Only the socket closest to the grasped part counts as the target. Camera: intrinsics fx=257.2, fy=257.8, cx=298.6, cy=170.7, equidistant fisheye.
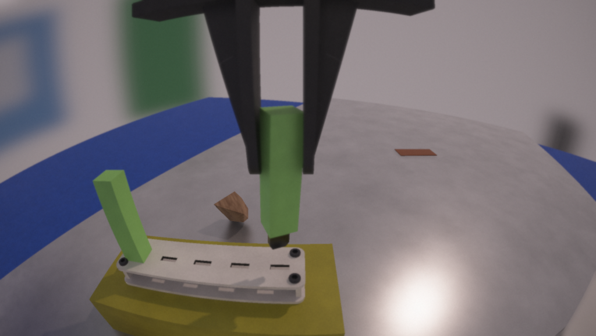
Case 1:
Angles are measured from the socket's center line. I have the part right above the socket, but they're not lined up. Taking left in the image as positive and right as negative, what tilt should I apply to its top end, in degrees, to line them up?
3.3°

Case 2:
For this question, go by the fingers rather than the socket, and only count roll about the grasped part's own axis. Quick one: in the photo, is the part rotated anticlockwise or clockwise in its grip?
It's rotated anticlockwise in its grip.

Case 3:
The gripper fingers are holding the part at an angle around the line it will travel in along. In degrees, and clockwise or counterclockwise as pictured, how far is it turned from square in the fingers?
25.7 degrees, counterclockwise

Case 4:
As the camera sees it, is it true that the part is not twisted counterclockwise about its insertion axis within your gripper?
No

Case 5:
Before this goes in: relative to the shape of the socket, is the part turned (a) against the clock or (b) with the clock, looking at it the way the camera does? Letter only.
a

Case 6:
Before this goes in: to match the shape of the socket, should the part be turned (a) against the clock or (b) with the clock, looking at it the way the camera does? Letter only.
b

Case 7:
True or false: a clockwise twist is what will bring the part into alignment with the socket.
True
